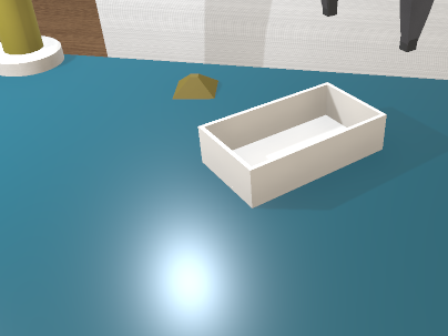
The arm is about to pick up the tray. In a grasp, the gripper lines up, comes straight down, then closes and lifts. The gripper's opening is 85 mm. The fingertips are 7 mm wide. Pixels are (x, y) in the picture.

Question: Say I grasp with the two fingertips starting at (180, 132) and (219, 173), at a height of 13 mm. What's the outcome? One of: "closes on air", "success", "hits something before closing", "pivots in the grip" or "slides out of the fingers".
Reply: hits something before closing
